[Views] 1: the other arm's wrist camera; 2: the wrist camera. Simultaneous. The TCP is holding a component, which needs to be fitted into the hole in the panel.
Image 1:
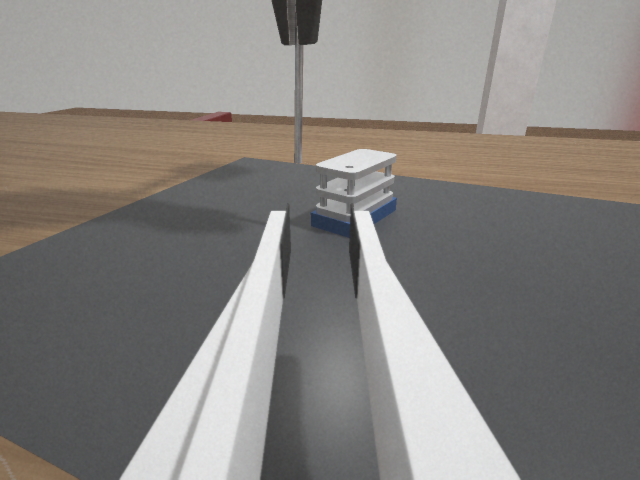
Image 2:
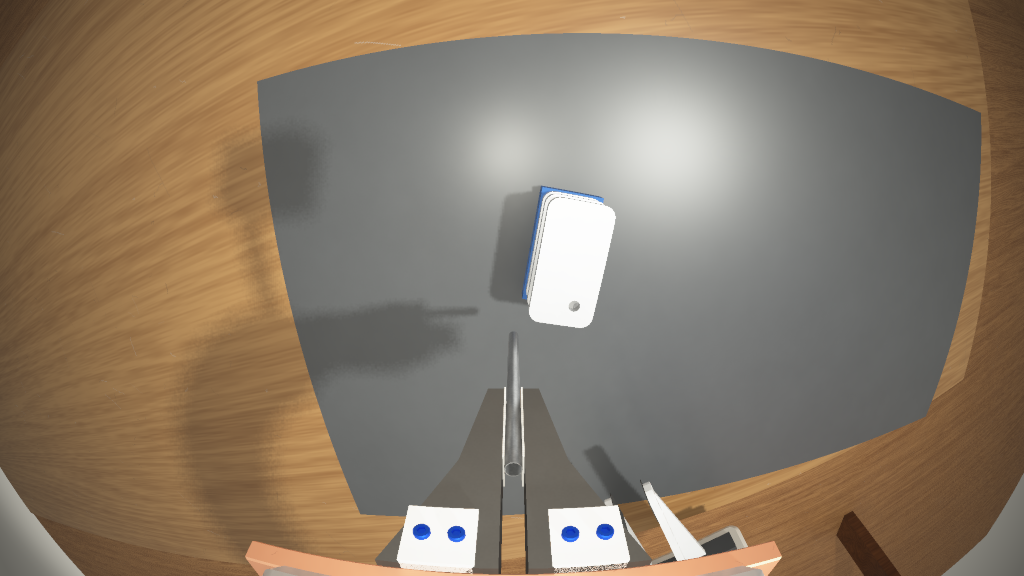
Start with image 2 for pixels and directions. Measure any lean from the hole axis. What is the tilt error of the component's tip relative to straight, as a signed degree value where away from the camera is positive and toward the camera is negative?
+5°

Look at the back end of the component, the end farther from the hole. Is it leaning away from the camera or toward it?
Toward it

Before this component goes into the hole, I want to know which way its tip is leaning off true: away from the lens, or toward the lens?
Away from the lens

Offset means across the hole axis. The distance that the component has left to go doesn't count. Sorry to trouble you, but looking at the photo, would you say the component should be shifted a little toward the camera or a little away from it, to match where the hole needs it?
toward

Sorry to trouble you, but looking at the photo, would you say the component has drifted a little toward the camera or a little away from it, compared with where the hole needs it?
away

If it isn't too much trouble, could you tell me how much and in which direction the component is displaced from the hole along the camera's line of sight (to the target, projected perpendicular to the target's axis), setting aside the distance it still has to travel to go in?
7.9 mm away from the camera

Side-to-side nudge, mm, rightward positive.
33.8 mm

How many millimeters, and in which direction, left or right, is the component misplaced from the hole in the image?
33.8 mm, left

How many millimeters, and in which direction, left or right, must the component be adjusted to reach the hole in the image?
33.8 mm, right
